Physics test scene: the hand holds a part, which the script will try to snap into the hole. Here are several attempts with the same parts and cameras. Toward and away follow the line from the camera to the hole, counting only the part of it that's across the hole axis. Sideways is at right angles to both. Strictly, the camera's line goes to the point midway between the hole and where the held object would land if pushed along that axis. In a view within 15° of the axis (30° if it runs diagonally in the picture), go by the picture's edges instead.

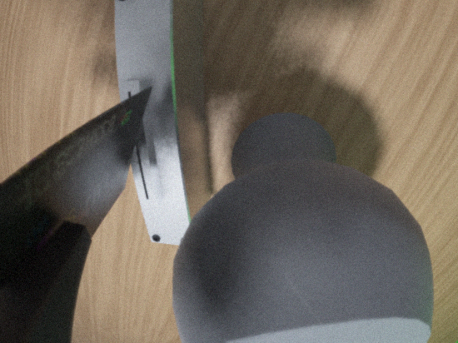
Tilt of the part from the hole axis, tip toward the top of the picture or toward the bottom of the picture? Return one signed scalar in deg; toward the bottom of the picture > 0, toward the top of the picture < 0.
-2
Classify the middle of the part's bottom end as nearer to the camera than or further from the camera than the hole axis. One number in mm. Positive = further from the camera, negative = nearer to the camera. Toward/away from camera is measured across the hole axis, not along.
-2.8
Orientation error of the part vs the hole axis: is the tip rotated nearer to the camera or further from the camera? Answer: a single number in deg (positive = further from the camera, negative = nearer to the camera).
3
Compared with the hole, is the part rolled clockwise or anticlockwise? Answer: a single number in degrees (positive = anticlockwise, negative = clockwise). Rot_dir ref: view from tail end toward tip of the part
-25
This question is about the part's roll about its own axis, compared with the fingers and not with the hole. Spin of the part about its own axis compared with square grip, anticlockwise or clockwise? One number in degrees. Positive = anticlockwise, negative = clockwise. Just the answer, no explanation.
-25
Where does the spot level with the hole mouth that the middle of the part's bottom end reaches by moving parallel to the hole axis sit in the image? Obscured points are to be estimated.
(136, 140)

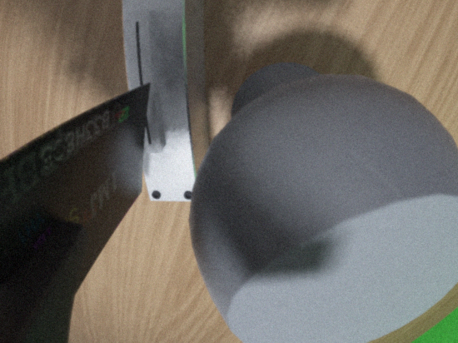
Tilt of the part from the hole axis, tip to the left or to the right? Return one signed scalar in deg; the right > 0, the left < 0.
5
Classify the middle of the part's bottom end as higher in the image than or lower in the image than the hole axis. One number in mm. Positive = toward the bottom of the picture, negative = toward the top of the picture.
24.4
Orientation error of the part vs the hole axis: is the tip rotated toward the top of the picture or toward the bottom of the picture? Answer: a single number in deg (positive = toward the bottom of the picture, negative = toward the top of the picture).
3
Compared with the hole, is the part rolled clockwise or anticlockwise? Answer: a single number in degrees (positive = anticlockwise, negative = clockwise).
-14
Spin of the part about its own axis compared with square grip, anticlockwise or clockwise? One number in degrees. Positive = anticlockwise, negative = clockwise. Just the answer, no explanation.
-14
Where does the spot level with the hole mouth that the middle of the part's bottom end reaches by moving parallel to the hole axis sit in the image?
(145, 138)

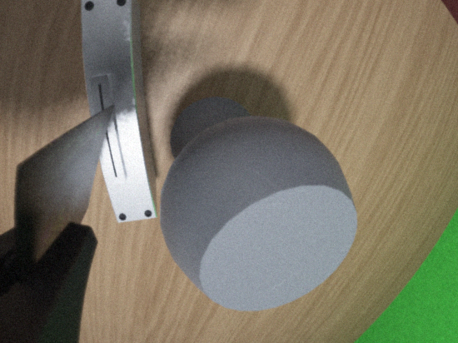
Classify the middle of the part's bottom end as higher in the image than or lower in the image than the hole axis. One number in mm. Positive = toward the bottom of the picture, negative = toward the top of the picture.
4.3
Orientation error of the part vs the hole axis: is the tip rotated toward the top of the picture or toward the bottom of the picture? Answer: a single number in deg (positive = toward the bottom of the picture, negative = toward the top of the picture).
7
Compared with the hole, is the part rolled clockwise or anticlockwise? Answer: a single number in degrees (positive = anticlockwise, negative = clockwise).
-27
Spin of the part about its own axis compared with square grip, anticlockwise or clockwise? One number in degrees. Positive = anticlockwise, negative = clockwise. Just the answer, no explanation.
-24
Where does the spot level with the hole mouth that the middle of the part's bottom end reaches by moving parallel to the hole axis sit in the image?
(106, 141)

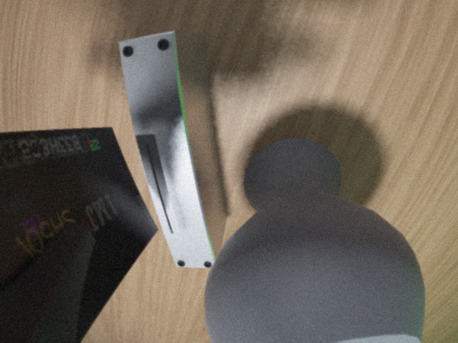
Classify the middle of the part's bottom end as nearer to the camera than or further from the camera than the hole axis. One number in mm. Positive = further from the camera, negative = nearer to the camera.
-3.2
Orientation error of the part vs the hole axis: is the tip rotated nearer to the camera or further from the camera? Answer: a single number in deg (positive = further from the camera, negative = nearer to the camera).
17
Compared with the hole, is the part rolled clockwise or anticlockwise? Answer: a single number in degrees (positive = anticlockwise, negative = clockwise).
18
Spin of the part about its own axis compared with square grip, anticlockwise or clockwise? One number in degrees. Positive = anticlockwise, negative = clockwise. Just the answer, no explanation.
24
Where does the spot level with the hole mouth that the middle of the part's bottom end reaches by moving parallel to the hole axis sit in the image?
(139, 171)
